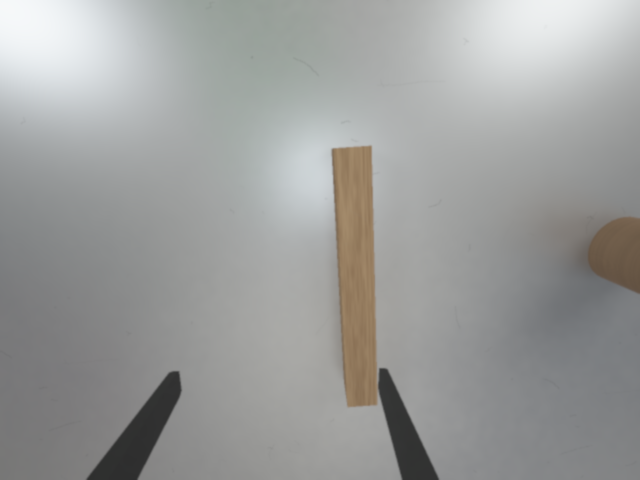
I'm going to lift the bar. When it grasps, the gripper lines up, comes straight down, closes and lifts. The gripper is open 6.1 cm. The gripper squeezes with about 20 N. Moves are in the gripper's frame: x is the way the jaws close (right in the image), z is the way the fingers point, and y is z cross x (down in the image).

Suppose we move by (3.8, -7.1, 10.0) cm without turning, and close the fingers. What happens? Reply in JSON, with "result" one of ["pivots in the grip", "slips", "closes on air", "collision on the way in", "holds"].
{"result": "holds"}
